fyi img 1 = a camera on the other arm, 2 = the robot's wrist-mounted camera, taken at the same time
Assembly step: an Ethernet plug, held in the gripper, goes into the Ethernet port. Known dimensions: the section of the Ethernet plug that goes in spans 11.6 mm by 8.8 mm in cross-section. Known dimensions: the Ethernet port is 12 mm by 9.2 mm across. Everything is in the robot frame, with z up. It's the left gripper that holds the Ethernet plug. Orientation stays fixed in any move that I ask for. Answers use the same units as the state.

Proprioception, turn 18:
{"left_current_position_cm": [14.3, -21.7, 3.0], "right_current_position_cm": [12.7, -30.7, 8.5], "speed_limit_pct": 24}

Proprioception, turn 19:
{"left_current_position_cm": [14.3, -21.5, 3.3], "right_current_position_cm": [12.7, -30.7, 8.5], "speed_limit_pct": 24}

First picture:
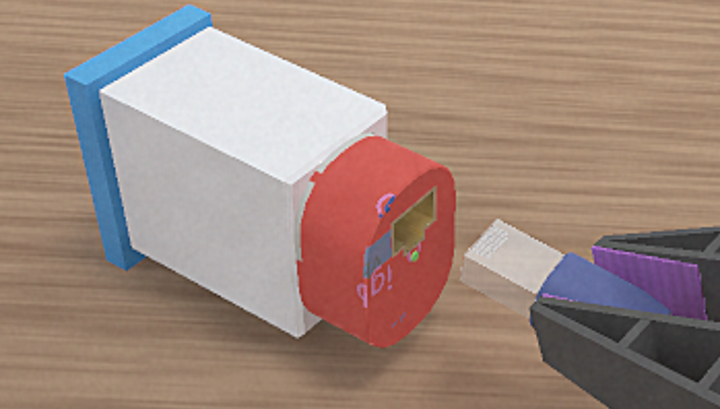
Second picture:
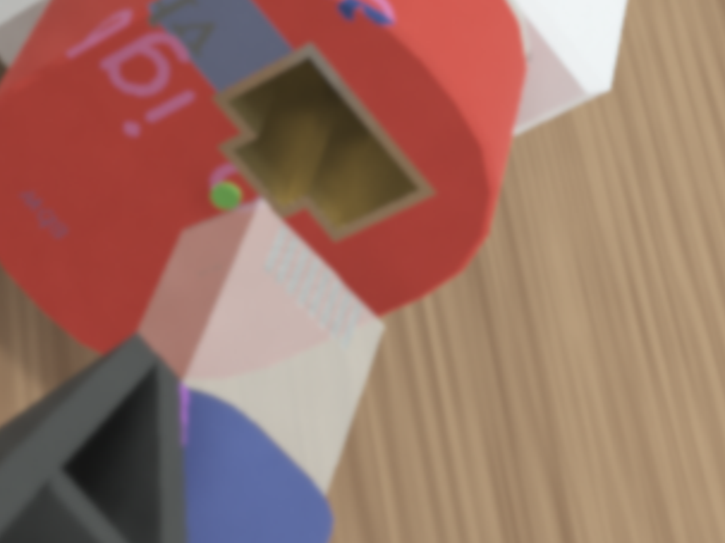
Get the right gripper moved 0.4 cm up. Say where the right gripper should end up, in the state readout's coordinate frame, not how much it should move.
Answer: [12.7, -30.7, 8.9]
